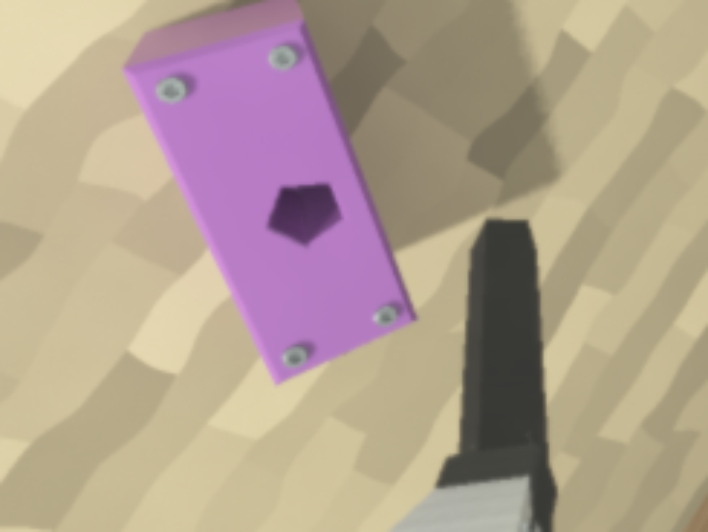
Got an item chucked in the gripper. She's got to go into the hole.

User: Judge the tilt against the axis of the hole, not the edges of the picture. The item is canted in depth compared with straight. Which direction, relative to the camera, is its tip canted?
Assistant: Toward the camera
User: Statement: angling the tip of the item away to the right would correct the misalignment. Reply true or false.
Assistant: false
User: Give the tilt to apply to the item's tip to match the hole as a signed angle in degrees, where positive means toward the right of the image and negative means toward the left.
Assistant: -19°
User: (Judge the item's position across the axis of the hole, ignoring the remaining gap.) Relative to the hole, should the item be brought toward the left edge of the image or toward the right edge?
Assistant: It should be brought toward the left edge.
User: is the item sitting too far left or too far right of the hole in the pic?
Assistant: too far right
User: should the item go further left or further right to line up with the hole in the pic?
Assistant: further left
